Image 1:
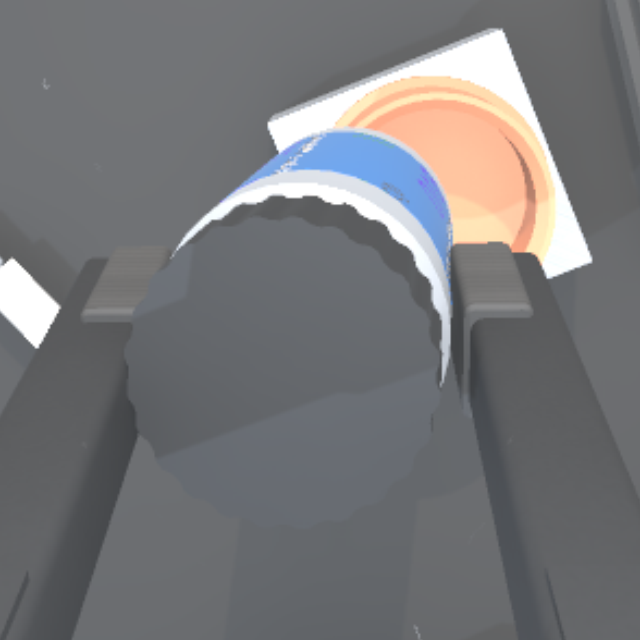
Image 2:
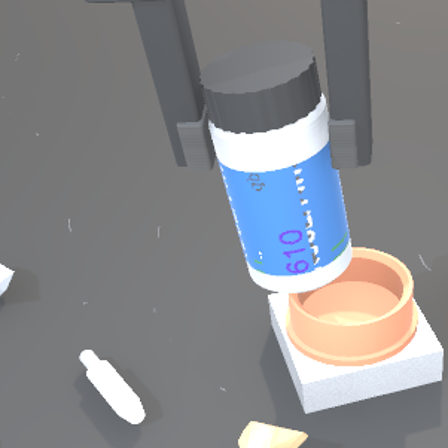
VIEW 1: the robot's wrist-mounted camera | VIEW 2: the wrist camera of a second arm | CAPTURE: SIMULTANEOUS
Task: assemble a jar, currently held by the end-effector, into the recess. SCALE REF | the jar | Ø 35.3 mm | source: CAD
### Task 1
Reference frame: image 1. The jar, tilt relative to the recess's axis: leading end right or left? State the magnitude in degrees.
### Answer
6° right
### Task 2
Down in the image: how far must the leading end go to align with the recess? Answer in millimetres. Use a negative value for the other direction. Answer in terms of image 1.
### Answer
-1.0
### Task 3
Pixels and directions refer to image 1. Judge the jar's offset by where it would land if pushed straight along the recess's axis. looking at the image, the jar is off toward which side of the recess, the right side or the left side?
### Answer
the left side
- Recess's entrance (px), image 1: x=438, y=210
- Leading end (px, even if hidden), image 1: x=350, y=226
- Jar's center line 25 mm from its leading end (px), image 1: x=332, y=263
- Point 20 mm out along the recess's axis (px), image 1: x=449, y=235
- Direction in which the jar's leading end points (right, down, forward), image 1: [0.12, -0.08, 0.99]
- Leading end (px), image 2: x=301, y=264
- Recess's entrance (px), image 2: x=349, y=284
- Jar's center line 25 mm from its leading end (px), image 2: x=287, y=201
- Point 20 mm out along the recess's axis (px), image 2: x=347, y=236
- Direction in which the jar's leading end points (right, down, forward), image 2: [0.17, 0.72, 0.67]
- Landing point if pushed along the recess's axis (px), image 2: x=303, y=285
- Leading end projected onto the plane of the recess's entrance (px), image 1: x=350, y=215
